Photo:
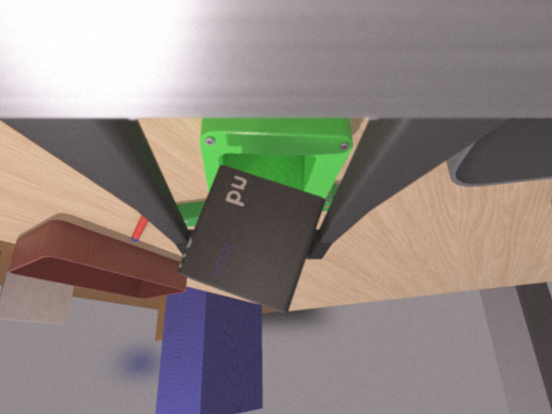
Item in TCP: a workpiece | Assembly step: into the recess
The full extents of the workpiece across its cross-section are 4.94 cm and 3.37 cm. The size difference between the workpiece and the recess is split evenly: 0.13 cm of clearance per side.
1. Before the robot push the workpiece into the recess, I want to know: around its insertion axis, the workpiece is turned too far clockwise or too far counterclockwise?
Too far counterclockwise
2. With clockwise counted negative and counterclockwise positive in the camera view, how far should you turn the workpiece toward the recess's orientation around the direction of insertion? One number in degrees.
-3°
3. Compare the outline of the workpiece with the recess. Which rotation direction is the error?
Counterclockwise
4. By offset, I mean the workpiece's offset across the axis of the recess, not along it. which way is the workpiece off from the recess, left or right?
right
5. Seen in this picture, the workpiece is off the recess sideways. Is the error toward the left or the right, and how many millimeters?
Toward the right, 1.8 mm
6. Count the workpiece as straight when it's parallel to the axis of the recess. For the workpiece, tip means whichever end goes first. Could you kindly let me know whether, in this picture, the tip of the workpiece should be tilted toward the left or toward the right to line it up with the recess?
The tip should be tilted toward the left.
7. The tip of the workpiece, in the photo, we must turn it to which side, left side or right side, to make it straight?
left
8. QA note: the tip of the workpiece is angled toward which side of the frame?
Right
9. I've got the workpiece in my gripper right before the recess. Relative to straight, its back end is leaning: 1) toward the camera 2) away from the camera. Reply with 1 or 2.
2
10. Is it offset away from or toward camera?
Toward
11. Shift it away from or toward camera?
Away
